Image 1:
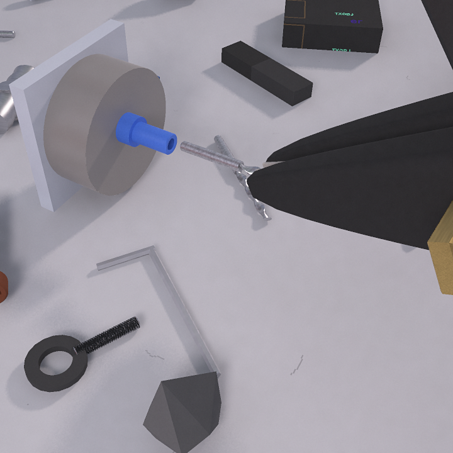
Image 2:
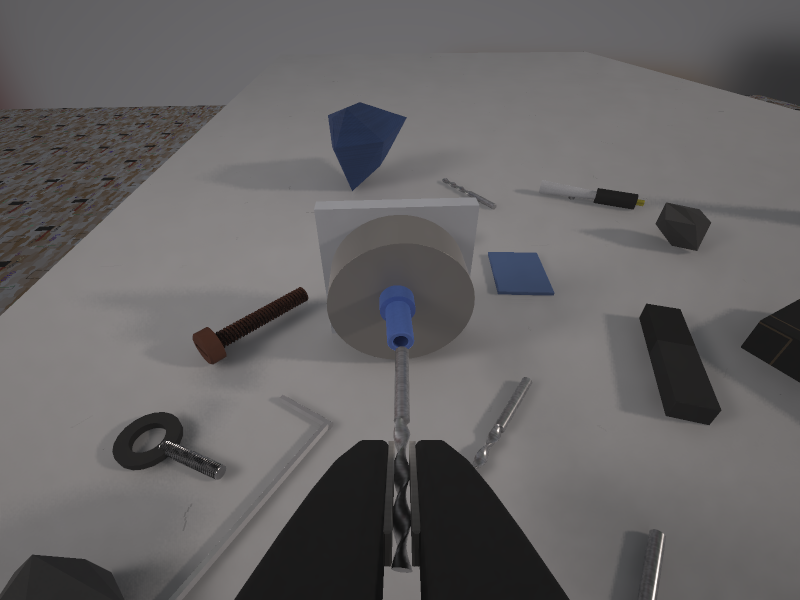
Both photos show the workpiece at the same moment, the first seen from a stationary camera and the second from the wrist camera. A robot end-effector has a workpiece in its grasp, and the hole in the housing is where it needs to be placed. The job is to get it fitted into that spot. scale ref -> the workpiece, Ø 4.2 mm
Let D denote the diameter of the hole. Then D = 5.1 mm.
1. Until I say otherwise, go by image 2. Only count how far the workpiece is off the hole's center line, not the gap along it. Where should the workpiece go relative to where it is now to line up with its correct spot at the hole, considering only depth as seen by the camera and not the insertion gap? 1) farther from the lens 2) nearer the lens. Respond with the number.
1
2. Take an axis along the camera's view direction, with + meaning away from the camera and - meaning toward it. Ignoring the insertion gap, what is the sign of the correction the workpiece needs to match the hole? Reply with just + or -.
+
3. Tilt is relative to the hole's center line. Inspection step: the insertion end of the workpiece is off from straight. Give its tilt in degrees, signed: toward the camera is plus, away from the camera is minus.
-4°
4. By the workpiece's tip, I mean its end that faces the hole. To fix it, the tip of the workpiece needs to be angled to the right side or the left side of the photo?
It needs to be angled to the left side.
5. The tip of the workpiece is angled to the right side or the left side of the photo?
It is angled to the right side.
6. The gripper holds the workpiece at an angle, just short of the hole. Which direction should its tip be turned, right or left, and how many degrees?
Left, 4 degrees
